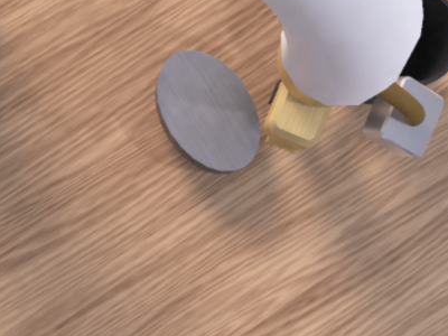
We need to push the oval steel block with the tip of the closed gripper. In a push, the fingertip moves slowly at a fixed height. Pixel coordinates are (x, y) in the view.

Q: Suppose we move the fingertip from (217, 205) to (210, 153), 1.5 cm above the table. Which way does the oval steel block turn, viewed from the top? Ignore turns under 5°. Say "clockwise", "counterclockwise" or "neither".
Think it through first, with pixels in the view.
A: In the view, it goes mostly up.
The center of mass is at (206, 113).
The push's line passes through the center of mass.
Pushing up, through the center of mass, slides it with almost no turn.
Answer: neither
